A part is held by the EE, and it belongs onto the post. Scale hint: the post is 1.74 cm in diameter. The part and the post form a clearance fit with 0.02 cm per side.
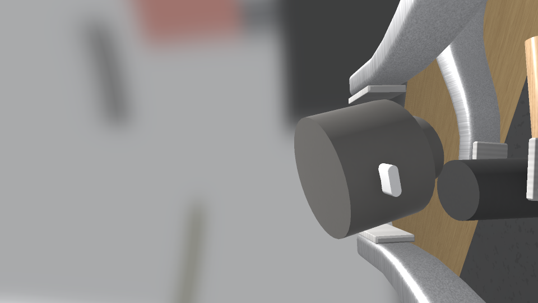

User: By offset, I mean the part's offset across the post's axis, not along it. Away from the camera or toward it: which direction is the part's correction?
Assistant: Toward the camera.
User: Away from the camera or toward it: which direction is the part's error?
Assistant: Away from the camera.
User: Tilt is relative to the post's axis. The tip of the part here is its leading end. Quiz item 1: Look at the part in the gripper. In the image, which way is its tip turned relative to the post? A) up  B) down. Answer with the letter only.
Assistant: A
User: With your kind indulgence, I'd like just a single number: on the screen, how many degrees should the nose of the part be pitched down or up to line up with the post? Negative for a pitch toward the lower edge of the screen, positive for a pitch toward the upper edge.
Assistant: -13°
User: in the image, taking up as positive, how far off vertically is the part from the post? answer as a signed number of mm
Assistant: +13 mm
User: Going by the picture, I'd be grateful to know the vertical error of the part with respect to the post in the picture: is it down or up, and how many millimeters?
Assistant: Up, 13 mm
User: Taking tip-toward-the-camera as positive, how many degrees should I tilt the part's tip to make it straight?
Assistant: 7 degrees
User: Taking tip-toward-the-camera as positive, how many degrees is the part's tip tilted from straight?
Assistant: -7 degrees
